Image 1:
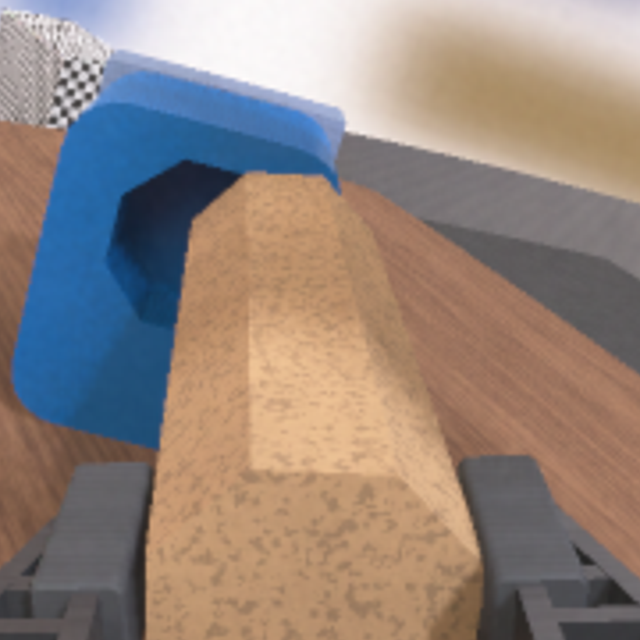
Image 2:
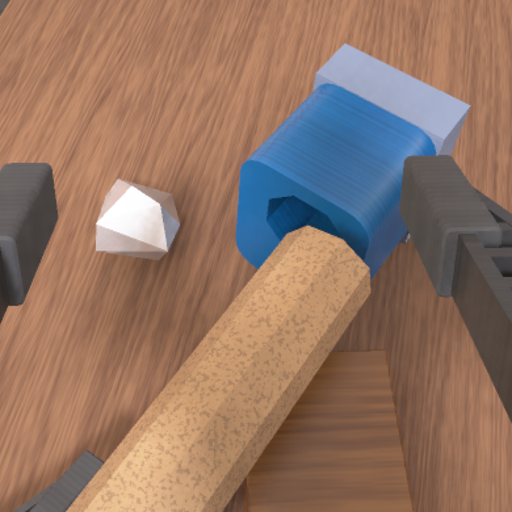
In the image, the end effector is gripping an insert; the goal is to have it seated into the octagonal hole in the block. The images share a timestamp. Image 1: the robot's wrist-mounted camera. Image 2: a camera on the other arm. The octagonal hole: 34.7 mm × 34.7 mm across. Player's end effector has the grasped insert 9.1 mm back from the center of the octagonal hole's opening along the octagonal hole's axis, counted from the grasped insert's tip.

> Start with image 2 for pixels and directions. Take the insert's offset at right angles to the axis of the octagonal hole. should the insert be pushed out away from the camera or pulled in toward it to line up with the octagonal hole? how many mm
pushed out away from the camera, 8.7 mm
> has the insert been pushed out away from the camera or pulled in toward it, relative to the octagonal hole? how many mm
pulled in toward the camera, 8.7 mm
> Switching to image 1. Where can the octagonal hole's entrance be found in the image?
(197, 251)
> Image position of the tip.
(279, 260)
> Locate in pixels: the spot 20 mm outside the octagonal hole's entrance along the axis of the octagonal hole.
(191, 278)
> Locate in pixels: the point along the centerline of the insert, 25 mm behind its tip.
(283, 301)
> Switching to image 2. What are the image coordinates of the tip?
(328, 262)
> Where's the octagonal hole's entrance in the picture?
(305, 232)
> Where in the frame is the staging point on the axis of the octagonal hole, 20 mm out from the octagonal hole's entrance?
(275, 268)
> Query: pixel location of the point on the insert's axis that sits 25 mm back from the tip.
(291, 313)
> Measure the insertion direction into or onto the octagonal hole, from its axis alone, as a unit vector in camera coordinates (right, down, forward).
[0.59, -0.63, 0.50]
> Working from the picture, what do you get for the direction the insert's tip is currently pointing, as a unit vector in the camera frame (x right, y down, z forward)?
[0.57, -0.65, 0.50]
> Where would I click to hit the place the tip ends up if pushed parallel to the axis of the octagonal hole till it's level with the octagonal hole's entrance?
(341, 246)
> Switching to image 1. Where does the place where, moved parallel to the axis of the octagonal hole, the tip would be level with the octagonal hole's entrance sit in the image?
(279, 248)
